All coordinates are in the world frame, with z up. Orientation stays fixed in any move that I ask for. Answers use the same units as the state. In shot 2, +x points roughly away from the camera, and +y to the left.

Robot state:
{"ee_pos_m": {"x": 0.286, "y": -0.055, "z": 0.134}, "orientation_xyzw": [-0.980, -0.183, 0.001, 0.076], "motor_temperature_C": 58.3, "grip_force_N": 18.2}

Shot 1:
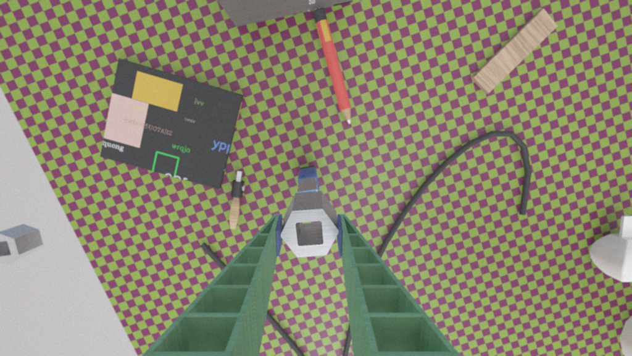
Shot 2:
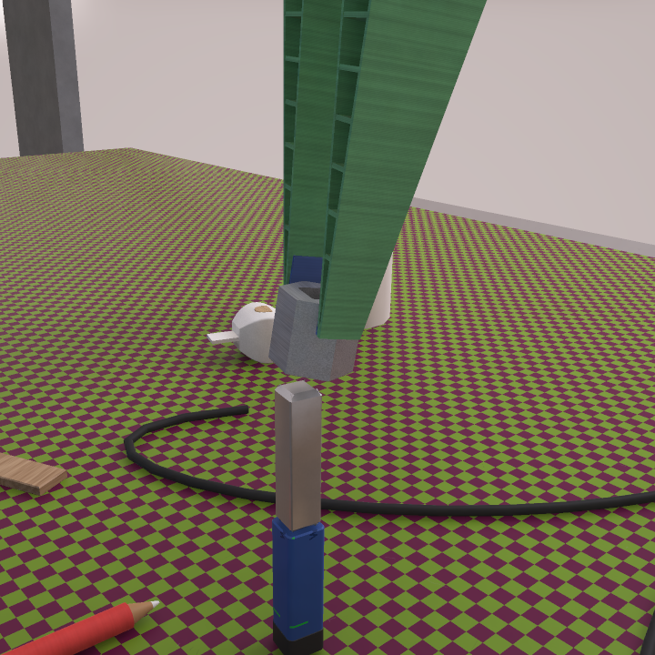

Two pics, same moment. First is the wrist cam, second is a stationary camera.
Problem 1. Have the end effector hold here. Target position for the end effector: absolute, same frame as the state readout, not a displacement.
{"x": 0.286, "y": -0.055, "z": 0.134}
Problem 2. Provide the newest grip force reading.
18.2 N
